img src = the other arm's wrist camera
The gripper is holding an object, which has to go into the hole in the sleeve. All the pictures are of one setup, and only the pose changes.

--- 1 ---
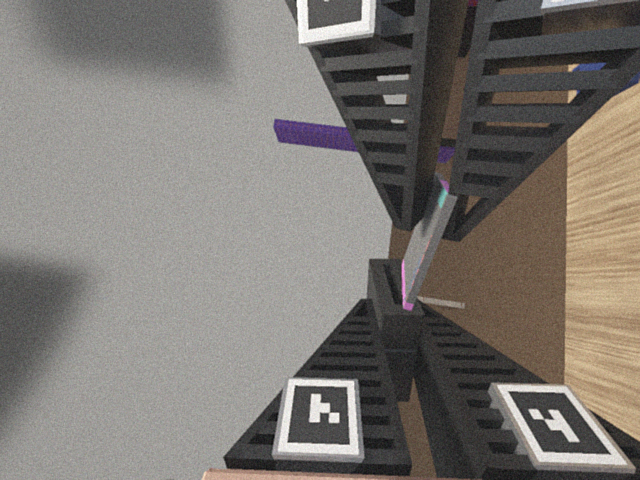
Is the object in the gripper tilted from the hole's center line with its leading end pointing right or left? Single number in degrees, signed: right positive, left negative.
-11
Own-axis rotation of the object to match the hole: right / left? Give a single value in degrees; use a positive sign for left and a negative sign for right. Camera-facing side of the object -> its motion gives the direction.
-11
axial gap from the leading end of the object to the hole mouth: 7.5 mm

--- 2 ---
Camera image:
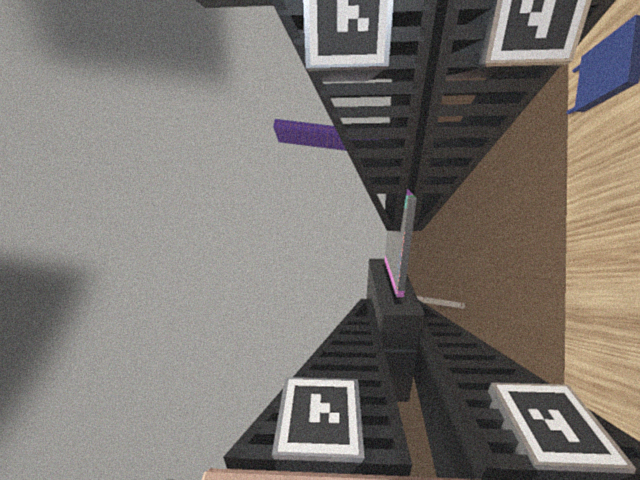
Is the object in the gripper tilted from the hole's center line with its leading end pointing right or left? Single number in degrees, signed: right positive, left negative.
0
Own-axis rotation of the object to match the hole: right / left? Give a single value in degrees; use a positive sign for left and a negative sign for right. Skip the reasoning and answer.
0
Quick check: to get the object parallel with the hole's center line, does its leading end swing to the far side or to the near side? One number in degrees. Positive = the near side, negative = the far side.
0
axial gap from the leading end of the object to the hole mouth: 2.4 mm
